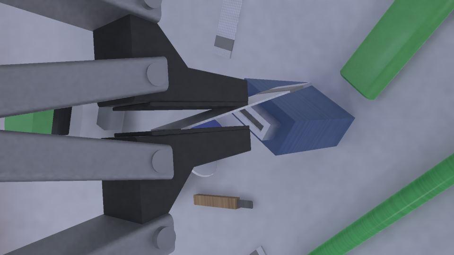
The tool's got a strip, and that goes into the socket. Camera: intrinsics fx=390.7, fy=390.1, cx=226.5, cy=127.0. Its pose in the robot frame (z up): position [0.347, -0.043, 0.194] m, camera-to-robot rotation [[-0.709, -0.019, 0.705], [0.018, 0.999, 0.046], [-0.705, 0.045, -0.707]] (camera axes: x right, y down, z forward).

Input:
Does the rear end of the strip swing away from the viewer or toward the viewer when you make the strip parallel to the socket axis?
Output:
toward

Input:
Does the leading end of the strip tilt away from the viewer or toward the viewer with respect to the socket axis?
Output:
toward

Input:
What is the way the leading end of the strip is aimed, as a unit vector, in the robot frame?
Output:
[-0.08, -0.24, -0.97]

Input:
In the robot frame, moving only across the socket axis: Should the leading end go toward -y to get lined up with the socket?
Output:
no

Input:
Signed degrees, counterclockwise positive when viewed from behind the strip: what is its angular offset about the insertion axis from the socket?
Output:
+38

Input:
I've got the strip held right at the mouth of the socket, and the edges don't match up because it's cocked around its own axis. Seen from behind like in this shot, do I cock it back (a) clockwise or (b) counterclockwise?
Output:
a

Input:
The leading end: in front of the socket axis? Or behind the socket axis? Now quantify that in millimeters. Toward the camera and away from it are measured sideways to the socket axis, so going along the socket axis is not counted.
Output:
20.3 mm in front

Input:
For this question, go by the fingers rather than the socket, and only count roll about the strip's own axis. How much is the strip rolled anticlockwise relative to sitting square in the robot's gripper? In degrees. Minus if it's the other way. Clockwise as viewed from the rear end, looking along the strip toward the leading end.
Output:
-1

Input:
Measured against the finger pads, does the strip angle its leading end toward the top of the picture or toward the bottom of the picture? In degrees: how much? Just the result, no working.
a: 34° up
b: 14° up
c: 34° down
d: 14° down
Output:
b

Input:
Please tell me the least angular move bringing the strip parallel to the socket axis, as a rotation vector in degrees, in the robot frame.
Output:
[14, -5, 0]

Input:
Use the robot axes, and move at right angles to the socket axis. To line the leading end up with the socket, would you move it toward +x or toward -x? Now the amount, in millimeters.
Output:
20.6 mm +x

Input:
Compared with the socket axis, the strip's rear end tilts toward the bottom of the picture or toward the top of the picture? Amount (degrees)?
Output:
14° down

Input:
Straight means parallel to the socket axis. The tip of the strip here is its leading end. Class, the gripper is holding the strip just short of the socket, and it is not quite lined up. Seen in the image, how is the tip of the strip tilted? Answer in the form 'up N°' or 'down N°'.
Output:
up 14°

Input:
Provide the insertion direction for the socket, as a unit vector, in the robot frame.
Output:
[0.00, 0.00, -1.00]
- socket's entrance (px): (248, 116)
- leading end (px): (293, 86)
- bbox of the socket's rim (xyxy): [234, 102, 262, 130]
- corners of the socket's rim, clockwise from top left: (236, 102), (262, 126), (260, 130), (234, 106)
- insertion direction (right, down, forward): [0.71, -0.05, 0.71]
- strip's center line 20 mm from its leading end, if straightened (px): (250, 83)
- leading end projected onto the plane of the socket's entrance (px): (297, 86)
